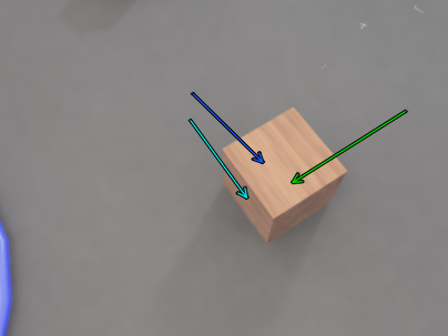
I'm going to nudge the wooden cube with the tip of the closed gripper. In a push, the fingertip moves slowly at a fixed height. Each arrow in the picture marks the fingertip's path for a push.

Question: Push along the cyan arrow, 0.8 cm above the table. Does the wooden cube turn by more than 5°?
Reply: Yes.
